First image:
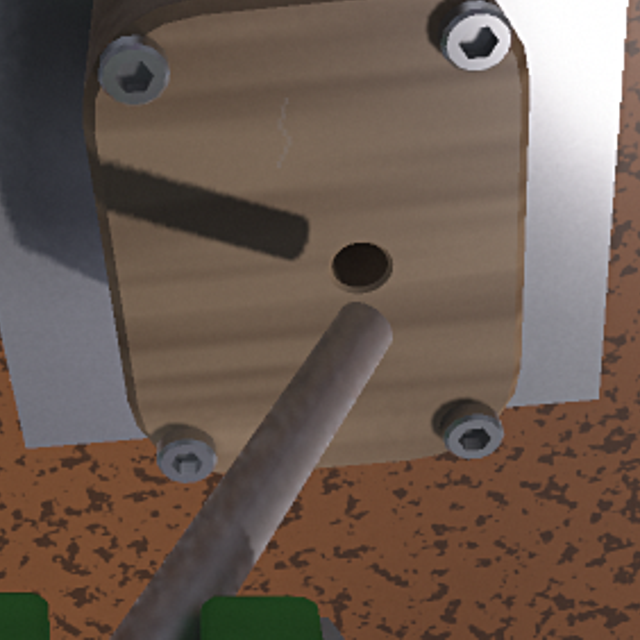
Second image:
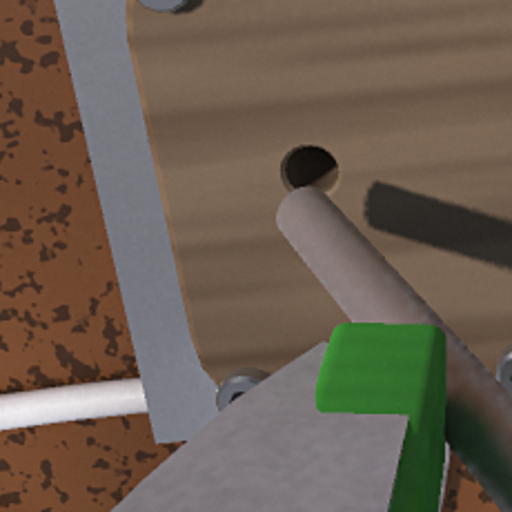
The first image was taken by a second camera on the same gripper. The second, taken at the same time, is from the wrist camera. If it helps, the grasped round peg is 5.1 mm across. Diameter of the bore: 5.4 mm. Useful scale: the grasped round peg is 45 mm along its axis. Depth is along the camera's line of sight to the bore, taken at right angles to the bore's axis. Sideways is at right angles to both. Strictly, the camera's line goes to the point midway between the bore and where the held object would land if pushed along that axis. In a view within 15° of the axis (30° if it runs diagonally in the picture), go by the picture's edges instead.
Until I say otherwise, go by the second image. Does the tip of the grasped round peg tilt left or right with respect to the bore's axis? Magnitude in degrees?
left, 30 deg
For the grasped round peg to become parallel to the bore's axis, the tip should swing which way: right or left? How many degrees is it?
right, 30 deg
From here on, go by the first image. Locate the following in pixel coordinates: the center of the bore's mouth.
[360, 267]
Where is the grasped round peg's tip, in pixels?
[365, 326]
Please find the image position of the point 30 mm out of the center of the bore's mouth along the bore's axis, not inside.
[437, 550]
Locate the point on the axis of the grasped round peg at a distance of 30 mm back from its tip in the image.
[191, 591]
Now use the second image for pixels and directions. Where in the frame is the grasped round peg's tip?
[303, 212]
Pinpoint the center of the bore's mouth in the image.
[311, 172]
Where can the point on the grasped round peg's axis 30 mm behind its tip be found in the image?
[456, 391]
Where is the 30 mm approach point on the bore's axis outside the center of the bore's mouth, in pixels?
[220, 362]
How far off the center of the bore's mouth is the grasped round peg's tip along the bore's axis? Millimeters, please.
7.9 mm
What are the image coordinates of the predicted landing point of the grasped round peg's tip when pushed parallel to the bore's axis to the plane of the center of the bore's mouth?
[321, 172]
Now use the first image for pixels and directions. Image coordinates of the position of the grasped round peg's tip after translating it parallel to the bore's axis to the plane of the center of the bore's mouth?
[350, 267]
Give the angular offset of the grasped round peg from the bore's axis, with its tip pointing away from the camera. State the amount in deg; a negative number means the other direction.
10
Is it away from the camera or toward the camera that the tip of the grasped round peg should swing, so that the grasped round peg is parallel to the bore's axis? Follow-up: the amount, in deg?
toward, 10 deg
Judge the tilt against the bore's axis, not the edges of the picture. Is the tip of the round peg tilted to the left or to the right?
The tip is tilted to the right.
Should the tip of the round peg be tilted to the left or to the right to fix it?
The tip should be tilted to the left.
